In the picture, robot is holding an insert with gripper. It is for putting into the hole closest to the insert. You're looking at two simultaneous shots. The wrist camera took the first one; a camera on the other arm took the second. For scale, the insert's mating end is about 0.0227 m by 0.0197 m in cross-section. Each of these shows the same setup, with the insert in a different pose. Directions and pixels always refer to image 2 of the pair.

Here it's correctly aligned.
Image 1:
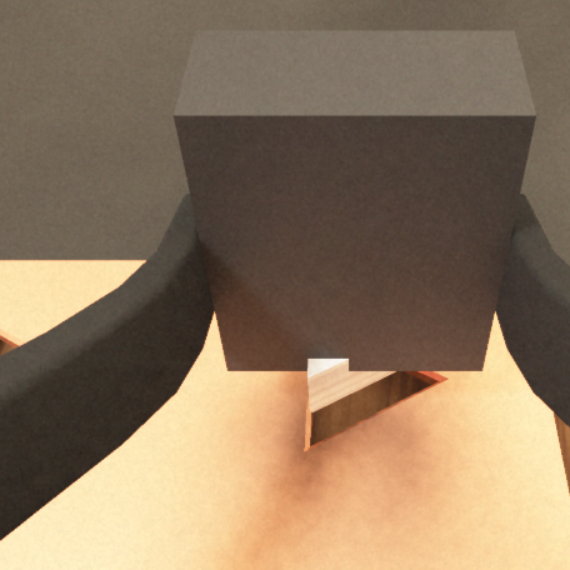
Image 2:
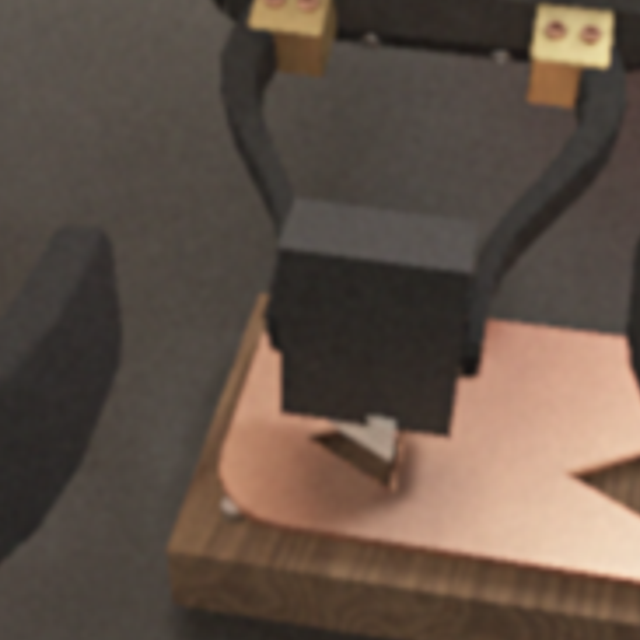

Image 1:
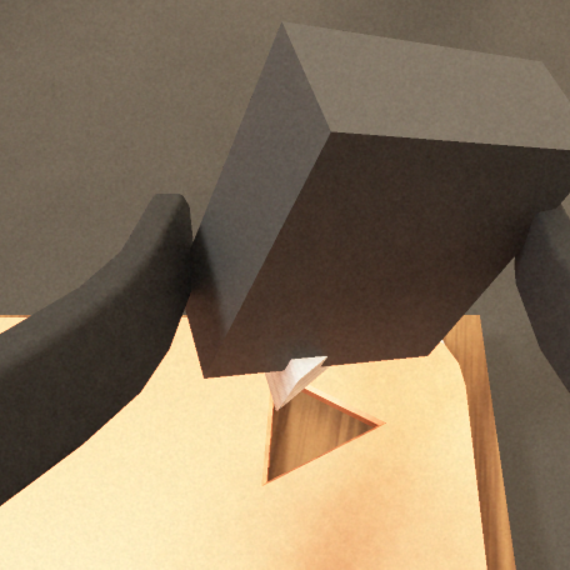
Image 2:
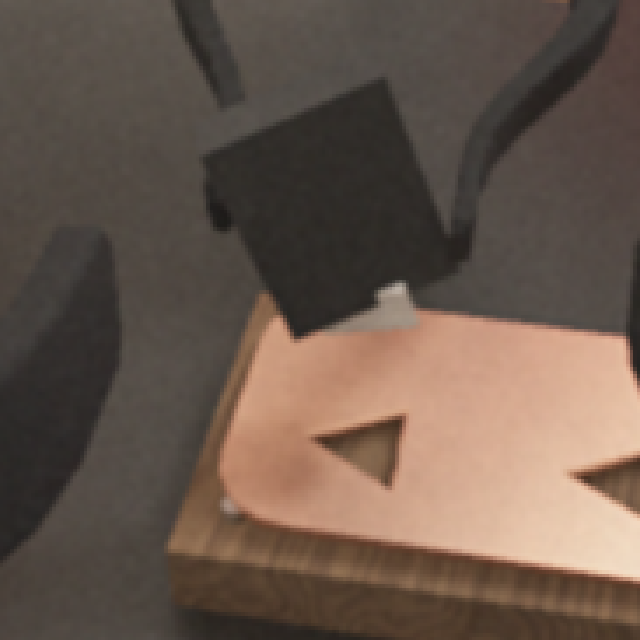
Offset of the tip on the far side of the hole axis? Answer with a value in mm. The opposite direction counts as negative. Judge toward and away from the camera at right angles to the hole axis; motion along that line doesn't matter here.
6.5
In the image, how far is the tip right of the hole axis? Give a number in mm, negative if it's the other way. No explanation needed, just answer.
1.1
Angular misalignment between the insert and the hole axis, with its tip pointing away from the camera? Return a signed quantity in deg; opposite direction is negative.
-5
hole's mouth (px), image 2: [368, 443]
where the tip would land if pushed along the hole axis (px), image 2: [374, 422]
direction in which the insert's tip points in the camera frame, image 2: [0.35, 0.75, 0.56]

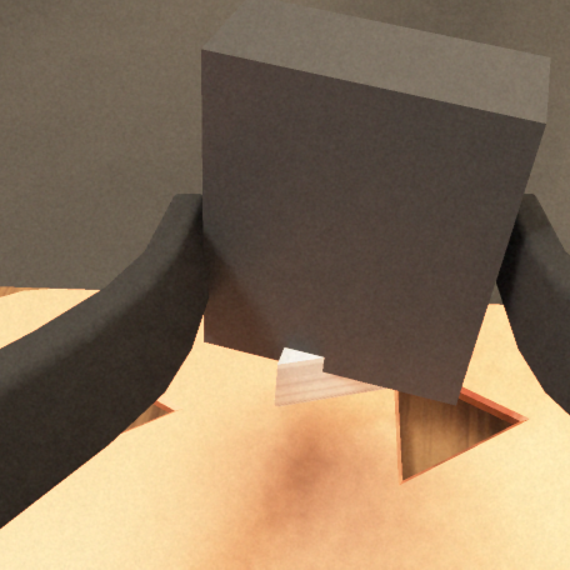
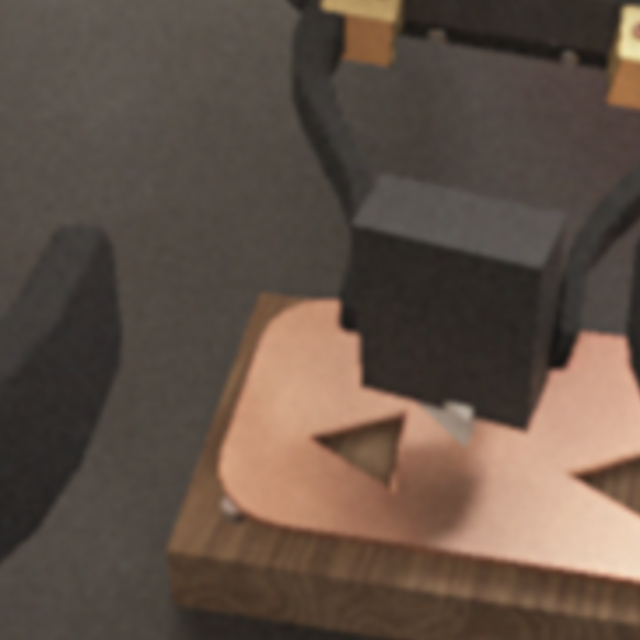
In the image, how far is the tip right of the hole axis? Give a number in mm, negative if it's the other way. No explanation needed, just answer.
18.1
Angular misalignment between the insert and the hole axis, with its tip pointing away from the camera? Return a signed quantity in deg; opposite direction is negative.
3
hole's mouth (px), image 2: [368, 443]
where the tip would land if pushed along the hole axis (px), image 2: [448, 451]
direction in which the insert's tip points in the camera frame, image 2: [0.03, 0.71, 0.71]

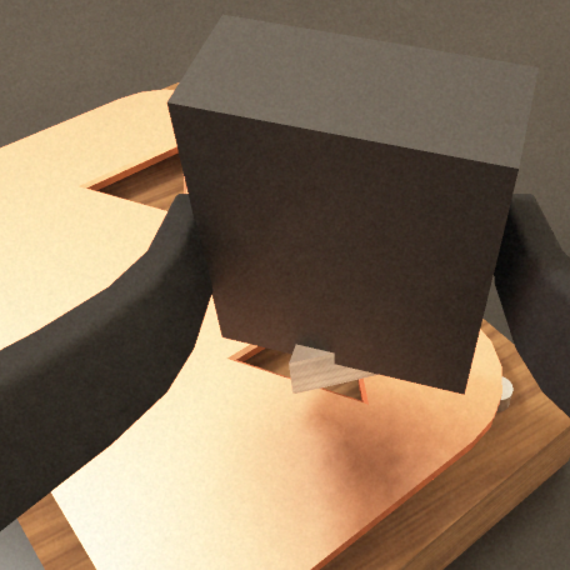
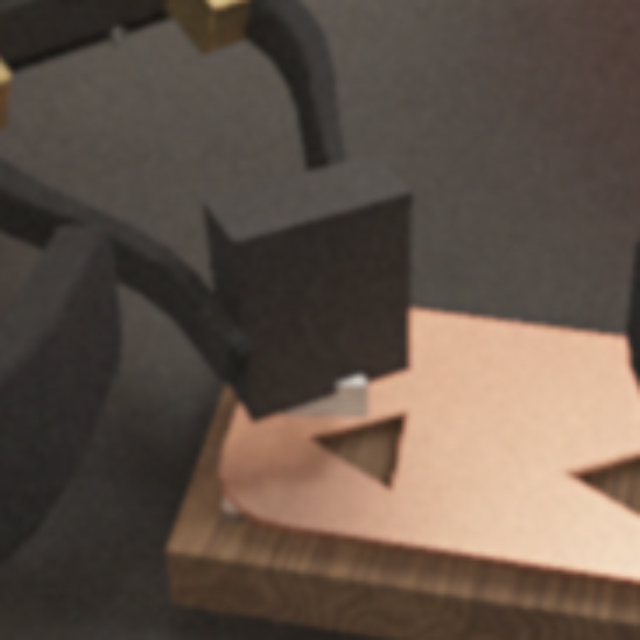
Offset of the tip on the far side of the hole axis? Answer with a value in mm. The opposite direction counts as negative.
1.6
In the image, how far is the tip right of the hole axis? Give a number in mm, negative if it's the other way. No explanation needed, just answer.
-11.3
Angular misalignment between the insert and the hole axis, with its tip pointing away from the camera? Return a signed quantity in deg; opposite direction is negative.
-3
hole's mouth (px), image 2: [368, 443]
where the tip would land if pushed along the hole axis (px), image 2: [318, 436]
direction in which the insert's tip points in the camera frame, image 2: [0.01, 0.78, 0.63]
